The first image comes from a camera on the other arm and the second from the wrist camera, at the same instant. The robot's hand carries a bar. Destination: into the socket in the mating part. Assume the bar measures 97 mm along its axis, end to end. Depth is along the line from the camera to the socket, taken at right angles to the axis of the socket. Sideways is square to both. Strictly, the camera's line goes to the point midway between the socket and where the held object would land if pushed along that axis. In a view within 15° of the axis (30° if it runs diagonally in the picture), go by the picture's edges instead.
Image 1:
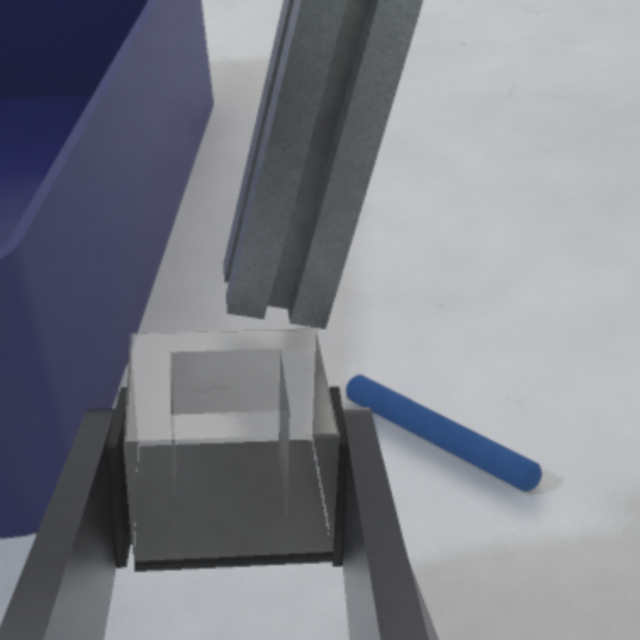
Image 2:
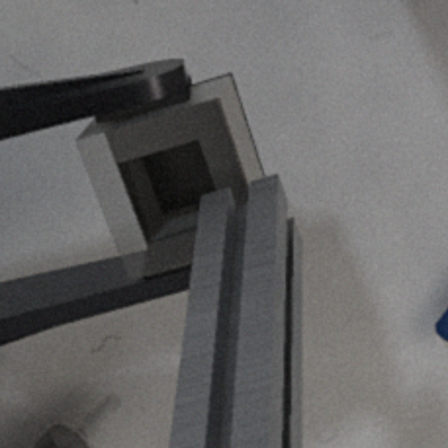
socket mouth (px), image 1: (227, 380)
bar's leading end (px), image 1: (273, 296)
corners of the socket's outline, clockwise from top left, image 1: (170, 352), (280, 348), (290, 410), (170, 414)
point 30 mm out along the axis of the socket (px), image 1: (224, 185)
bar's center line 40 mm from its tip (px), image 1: (340, 38)
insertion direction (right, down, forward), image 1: [-0.02, 0.82, 0.57]
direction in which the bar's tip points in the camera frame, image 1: [-0.24, 0.80, 0.54]
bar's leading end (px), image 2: (252, 218)
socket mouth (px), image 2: (172, 192)
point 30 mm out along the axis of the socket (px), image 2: (147, 243)
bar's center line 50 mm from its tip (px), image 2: (242, 377)
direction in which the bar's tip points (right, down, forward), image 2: [0.00, -0.65, 0.76]
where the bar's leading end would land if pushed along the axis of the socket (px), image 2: (255, 209)
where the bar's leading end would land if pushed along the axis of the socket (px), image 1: (272, 328)
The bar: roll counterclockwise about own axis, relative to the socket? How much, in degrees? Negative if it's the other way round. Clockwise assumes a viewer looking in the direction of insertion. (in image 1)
0
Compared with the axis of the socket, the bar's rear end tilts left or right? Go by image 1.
right
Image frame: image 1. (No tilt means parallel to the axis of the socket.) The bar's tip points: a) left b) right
a
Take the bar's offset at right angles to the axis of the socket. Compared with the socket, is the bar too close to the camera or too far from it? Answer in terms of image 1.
Too far
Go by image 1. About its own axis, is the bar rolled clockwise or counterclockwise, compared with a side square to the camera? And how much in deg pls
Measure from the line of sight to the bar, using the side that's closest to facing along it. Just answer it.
counterclockwise, 12 deg
